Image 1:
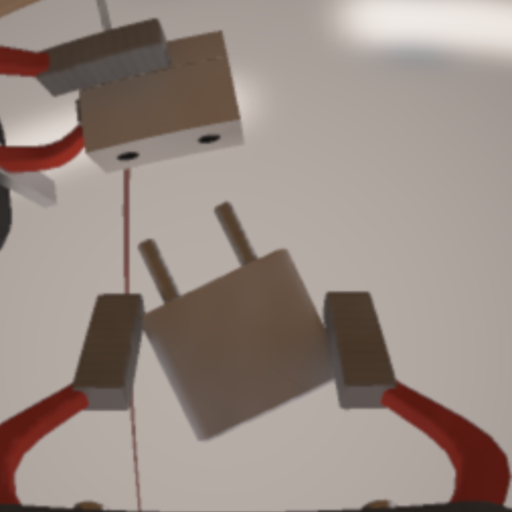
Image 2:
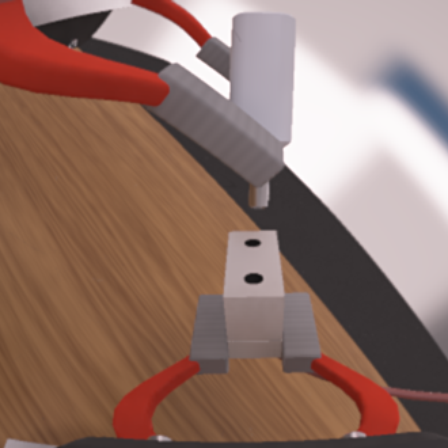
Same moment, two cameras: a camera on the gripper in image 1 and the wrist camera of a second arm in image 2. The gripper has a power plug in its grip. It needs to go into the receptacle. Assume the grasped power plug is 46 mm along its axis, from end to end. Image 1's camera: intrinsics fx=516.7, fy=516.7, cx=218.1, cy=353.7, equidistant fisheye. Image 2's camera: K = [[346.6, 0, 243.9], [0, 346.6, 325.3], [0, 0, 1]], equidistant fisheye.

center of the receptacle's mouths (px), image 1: (168, 147)
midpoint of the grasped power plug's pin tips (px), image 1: (183, 223)
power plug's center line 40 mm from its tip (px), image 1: (260, 383)
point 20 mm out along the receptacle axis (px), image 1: (181, 230)
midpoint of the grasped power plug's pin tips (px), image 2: (259, 202)
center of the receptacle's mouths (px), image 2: (253, 259)
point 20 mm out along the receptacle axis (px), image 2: (251, 196)
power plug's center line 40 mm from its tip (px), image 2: (264, 55)
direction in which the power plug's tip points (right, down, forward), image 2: [-0.03, 0.88, 0.47]
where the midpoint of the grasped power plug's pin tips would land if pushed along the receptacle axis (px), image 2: (260, 258)
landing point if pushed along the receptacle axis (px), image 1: (171, 150)

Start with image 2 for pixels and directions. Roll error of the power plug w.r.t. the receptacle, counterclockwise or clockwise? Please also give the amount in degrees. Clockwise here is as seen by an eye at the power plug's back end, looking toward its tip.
clockwise, 4°

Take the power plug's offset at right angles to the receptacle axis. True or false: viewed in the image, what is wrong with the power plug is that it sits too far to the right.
True

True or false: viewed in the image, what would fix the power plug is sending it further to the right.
False

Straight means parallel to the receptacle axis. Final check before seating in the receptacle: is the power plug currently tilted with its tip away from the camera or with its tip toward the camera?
It is tilted with its tip 16° toward the camera.

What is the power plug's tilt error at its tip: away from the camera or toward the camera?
The tip is off by 16° toward the camera.

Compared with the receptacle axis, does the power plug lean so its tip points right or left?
left

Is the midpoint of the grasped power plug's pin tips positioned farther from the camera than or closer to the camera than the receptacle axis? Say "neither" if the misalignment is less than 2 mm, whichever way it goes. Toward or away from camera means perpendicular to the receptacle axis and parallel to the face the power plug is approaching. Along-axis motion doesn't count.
neither

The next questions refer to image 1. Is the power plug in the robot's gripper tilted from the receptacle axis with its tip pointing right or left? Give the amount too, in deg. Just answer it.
left, 16°
